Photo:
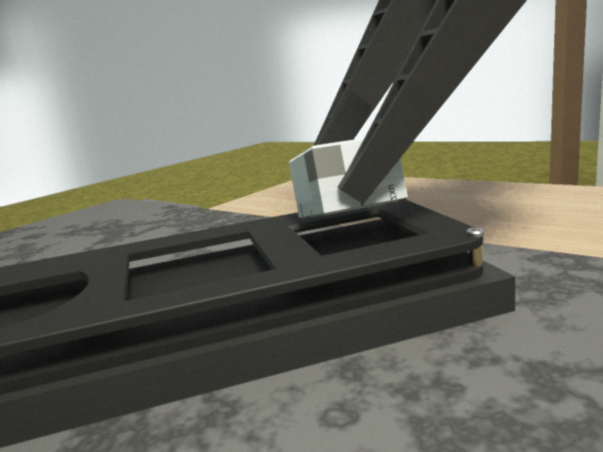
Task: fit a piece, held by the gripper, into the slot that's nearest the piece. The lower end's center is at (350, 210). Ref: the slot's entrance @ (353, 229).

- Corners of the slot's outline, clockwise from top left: (292, 226), (377, 209), (423, 232), (323, 253)
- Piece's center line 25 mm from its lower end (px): (340, 153)
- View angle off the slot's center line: 72°
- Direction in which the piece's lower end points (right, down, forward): [0.19, 0.98, 0.02]
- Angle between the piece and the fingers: 42°
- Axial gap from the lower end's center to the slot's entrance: 8 mm
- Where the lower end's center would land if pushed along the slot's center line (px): (352, 227)
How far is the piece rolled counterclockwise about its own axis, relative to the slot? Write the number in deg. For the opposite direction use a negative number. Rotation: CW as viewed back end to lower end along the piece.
2
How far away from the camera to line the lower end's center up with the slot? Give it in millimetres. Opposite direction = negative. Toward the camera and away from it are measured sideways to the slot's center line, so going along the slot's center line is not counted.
-3
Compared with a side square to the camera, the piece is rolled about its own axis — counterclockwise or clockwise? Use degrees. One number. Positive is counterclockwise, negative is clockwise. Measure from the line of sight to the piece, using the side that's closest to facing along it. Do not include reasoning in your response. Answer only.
22
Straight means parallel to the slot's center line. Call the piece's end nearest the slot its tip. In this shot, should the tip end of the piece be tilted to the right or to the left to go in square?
It should be tilted to the left.
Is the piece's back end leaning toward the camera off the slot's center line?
No
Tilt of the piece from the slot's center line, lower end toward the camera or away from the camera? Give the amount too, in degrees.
Toward, 15°
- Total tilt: 16°
